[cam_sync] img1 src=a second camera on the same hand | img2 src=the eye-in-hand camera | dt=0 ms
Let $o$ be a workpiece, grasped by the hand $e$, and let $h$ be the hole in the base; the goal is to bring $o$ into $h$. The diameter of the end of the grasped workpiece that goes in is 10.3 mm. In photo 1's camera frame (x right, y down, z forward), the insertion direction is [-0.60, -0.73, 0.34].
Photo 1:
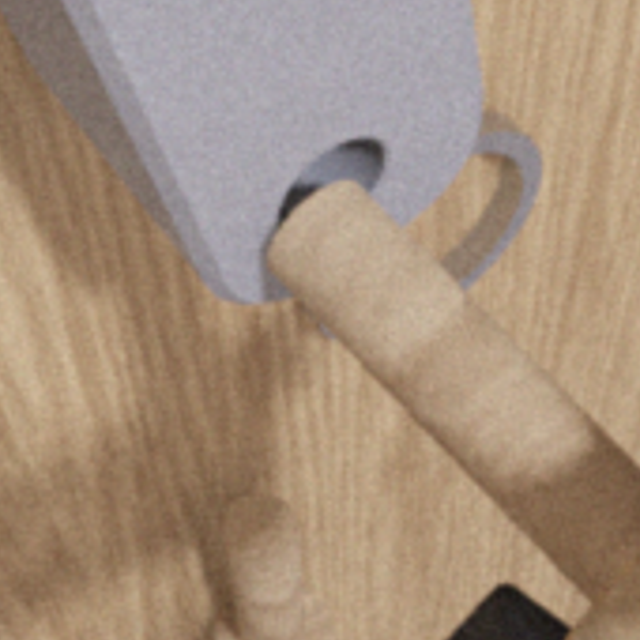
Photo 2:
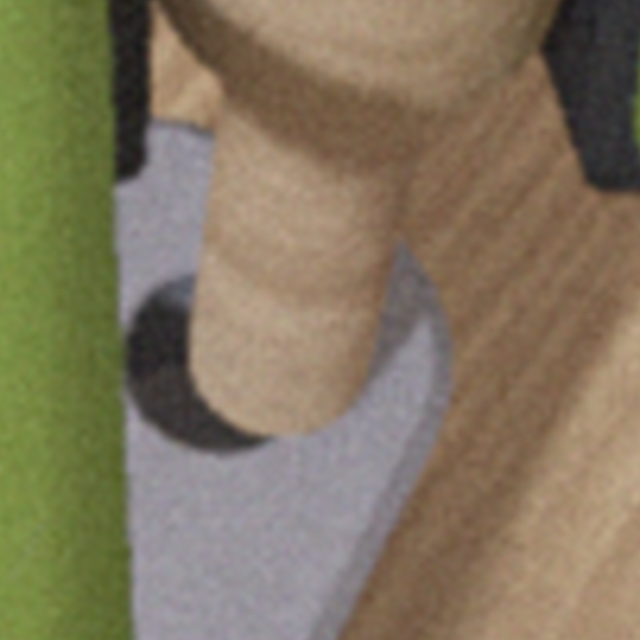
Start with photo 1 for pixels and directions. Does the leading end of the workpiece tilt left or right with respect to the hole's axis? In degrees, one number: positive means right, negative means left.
-4
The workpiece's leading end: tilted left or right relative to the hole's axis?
Left
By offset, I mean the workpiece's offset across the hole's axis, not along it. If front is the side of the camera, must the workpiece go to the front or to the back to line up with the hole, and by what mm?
To the front, 1 mm.
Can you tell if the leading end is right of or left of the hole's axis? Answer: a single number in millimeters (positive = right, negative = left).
-3
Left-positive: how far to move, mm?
-3 mm
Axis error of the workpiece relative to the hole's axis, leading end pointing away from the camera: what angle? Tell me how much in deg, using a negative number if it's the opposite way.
-6
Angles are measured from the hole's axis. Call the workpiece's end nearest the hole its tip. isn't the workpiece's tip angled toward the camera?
yes
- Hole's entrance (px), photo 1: [334, 191]
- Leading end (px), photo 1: [315, 228]
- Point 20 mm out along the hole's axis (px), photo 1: [480, 360]
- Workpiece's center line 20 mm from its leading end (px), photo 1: [476, 392]
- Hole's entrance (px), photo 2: [217, 357]
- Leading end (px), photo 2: [278, 353]
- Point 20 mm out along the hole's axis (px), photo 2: [259, 220]
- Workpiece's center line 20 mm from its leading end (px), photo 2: [311, 175]
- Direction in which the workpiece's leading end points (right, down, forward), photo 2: [-0.01, 0.60, 0.80]
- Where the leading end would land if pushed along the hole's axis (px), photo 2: [276, 357]
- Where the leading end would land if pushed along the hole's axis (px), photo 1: [309, 221]
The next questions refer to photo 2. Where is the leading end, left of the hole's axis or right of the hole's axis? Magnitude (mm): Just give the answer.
3 mm right
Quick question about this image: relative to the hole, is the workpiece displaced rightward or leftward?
It's displaced rightward.
